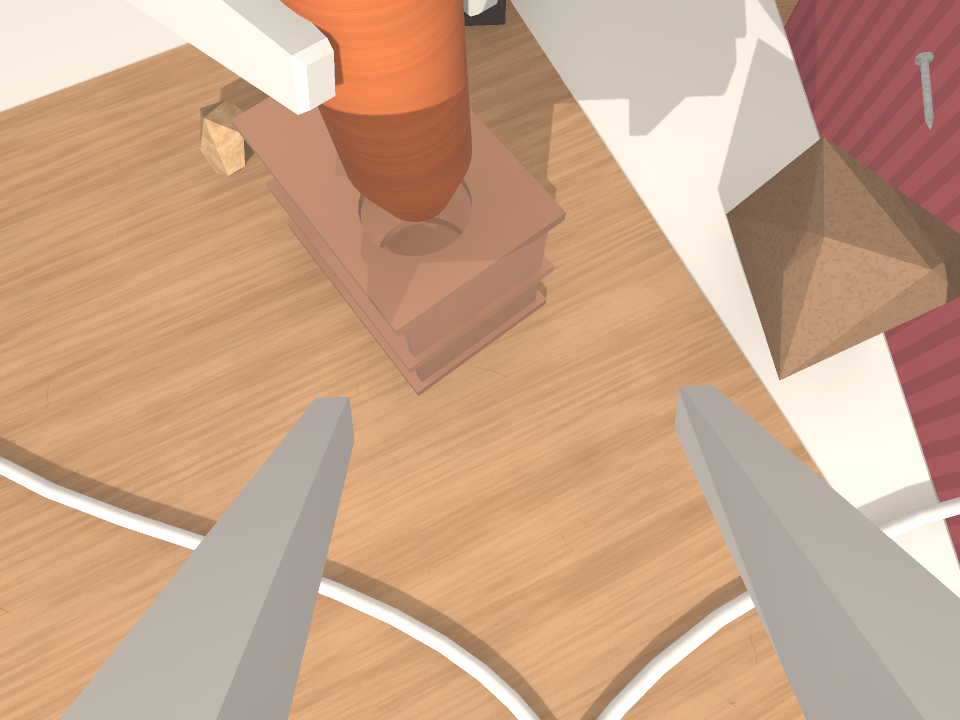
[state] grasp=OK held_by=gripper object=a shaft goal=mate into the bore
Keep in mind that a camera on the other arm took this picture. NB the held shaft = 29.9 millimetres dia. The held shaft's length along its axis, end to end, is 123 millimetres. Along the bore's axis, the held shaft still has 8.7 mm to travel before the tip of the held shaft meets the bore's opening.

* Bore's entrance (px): (415, 205)
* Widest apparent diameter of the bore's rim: 114 px
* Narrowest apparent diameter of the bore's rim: 98 px
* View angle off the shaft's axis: 29°
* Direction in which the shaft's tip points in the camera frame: [0.02, 0.24, 0.97]
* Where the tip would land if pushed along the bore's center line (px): (419, 206)
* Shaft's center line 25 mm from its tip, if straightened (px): (405, 123)
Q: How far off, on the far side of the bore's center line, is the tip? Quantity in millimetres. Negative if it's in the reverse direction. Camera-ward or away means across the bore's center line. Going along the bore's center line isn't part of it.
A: -0.6
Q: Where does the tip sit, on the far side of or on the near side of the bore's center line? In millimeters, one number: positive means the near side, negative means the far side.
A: 0.6
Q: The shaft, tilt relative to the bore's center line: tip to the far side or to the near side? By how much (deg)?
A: 5° to the far side
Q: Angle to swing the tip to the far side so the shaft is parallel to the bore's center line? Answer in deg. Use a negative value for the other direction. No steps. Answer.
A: -5
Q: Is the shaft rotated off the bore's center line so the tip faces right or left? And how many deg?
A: 2° right
